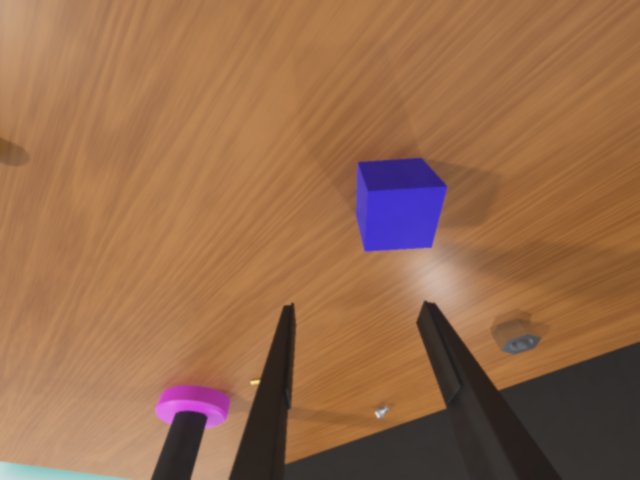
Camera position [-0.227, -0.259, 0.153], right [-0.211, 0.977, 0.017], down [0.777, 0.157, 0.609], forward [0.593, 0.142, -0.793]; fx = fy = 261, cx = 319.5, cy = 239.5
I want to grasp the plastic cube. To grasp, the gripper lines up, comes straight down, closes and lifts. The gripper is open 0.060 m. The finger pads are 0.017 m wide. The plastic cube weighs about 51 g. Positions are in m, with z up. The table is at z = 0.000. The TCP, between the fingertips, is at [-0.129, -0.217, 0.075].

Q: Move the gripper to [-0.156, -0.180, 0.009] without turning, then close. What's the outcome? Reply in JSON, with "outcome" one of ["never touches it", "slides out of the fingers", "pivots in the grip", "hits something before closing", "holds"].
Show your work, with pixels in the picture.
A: Open fingertips: [365, 208] and [458, 206]
Their height above the table: 0.009 m
Way in: a finger hits the plastic cube at [370, 247].
Answer: {"outcome": "hits something before closing"}

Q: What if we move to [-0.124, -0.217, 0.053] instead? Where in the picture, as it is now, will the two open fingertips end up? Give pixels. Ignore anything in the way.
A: [296, 286] and [403, 284]

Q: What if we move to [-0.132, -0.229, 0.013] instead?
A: [283, 229] and [375, 228]

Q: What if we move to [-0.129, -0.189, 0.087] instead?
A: [354, 343] and [484, 340]

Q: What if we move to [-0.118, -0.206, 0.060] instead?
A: [313, 306] and [421, 304]

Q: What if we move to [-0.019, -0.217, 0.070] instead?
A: [272, 399] and [353, 397]

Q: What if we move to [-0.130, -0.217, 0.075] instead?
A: [295, 312] and [420, 310]

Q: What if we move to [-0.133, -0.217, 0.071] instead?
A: [297, 302] and [420, 299]
